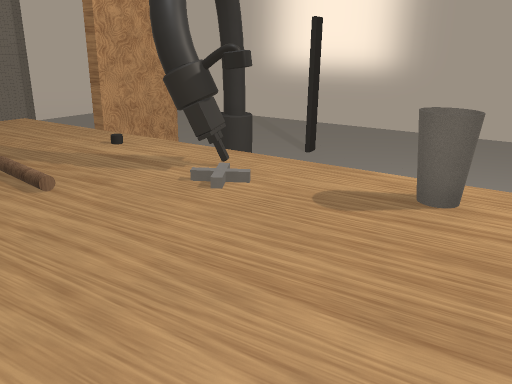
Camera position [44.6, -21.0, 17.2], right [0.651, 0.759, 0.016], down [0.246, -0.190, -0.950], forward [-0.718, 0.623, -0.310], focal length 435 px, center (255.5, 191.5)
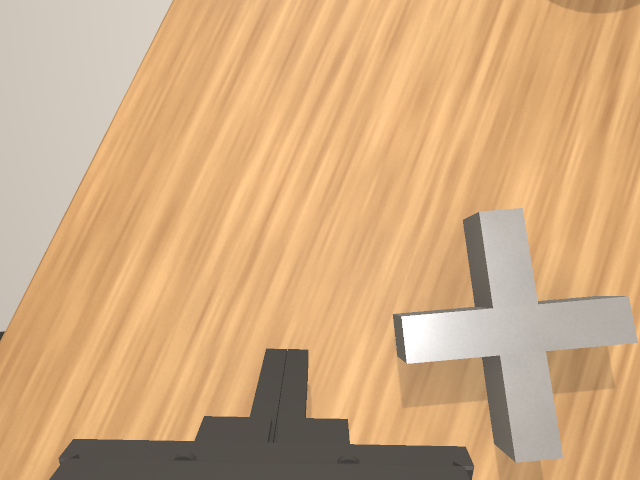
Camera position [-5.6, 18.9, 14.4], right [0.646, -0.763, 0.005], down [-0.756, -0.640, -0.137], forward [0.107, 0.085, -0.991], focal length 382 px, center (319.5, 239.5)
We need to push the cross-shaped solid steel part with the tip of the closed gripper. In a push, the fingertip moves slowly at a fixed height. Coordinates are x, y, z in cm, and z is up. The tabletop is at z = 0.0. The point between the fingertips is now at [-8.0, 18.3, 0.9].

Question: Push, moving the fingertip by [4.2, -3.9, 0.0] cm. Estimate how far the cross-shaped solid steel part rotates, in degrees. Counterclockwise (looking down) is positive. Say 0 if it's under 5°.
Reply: 0

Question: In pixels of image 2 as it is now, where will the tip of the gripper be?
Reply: [454, 337]

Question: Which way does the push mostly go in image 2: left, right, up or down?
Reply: right

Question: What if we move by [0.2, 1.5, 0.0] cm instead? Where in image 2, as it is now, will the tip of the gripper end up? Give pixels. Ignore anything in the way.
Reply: [257, 325]

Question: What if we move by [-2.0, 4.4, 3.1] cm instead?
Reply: [104, 329]
